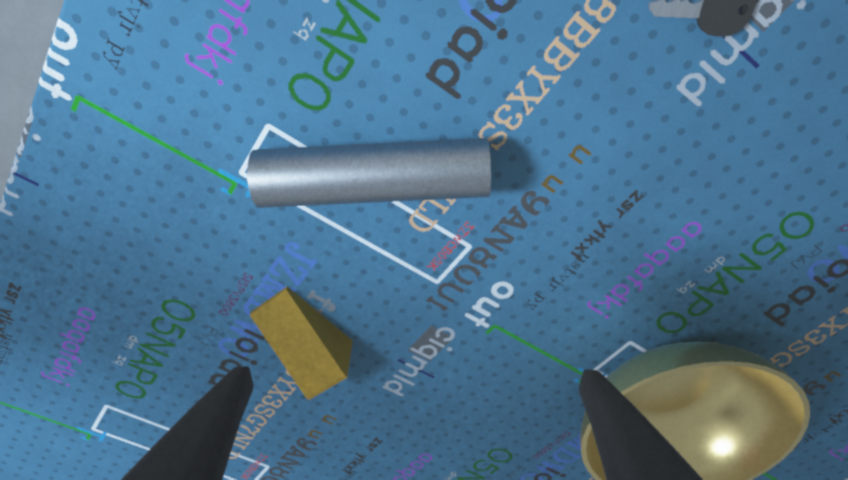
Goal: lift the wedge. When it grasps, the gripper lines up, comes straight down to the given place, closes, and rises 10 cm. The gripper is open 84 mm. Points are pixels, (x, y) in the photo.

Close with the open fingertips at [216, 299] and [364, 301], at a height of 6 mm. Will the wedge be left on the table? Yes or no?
Yes
